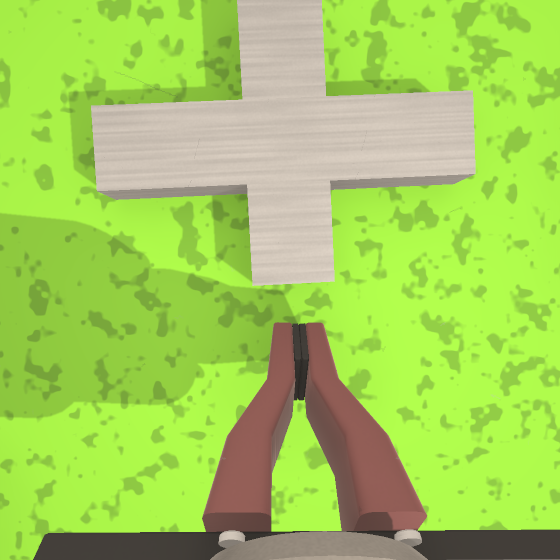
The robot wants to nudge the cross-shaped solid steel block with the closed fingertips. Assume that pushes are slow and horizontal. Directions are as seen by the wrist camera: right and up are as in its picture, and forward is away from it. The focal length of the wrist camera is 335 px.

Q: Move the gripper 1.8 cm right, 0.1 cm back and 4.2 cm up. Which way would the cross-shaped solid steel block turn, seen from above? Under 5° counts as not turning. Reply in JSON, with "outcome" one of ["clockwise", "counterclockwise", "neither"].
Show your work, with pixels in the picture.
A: The push goes from (297, 344) to (344, 234).
In the picture, it goes mostly up.
The center of mass is at (285, 147).
The push's line passes right of the center of mass.
Pushing up, right of the center of mass, turns it counterclockwise.
Answer: {"outcome": "counterclockwise"}
